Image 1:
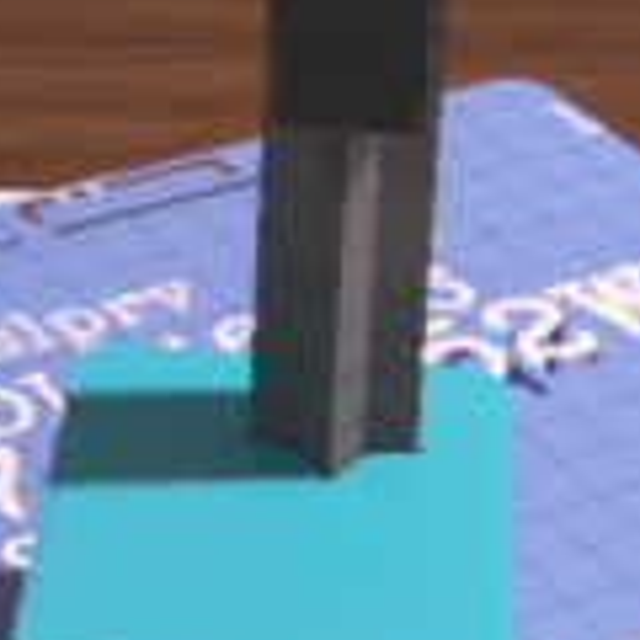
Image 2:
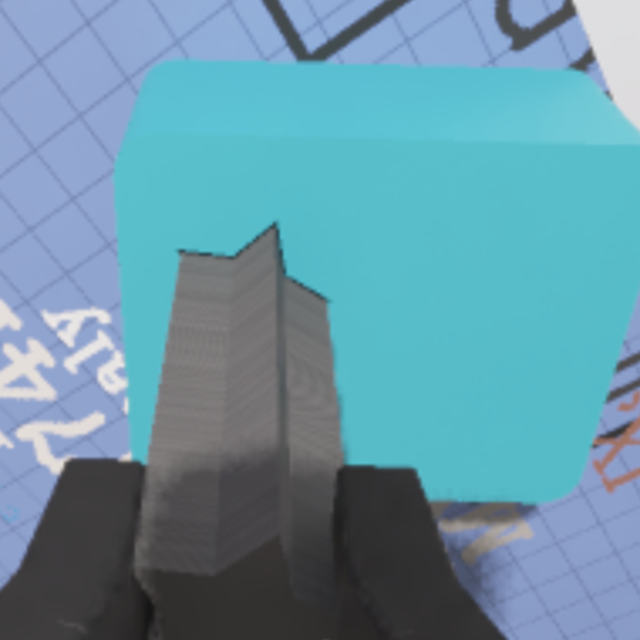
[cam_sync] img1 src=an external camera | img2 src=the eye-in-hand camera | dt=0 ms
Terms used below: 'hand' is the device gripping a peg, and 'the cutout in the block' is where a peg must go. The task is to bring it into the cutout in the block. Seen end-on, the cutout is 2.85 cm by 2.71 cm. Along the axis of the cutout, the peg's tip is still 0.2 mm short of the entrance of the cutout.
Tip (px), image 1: (333, 428)
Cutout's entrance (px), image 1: (333, 429)
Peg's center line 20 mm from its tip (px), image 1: (340, 317)
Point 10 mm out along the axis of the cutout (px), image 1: (336, 374)
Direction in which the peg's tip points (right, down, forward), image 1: [-0.03, 0.91, 0.42]
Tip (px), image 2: (246, 299)
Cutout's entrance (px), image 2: (246, 299)
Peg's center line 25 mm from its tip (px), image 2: (243, 373)
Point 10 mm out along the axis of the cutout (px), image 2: (245, 326)
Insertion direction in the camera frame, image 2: [0.02, -0.64, 0.77]
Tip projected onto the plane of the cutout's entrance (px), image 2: (246, 299)
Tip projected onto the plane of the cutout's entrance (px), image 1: (333, 429)
